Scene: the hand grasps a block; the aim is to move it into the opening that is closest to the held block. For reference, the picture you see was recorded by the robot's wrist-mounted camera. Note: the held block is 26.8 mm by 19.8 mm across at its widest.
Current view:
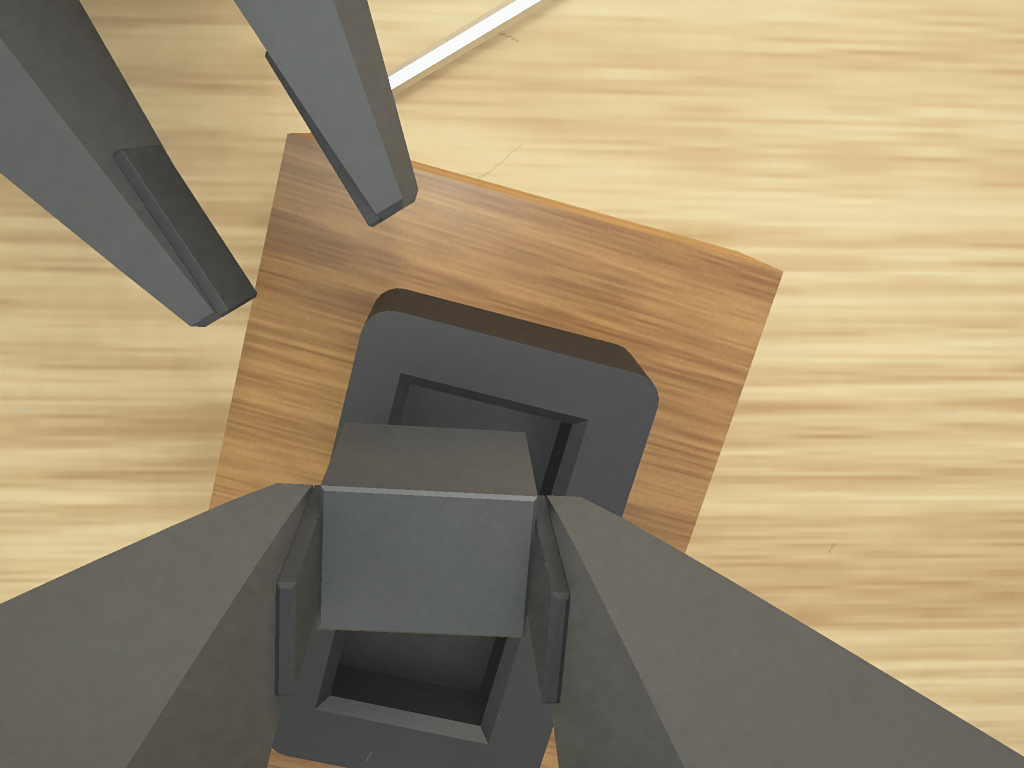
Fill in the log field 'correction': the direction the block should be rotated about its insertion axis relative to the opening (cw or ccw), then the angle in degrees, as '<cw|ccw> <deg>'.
cw 11
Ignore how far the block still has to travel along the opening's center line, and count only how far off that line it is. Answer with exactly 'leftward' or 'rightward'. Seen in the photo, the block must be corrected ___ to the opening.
rightward
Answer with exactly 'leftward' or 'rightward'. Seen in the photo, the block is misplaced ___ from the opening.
leftward
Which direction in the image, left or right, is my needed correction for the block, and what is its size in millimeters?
Right, 6.9 mm
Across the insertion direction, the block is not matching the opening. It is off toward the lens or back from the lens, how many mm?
Toward the lens, 1.2 mm.
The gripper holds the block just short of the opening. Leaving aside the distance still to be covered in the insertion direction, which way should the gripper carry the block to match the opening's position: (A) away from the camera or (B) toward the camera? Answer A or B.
A
